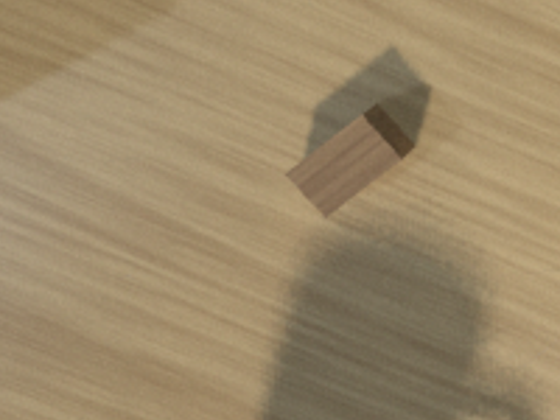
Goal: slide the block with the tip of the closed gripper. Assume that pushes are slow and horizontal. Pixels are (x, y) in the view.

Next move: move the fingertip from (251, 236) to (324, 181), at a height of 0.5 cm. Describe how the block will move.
It slides along with almost no turn.

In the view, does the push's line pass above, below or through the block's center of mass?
Through it

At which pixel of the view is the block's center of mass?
(351, 160)

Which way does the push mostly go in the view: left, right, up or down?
right
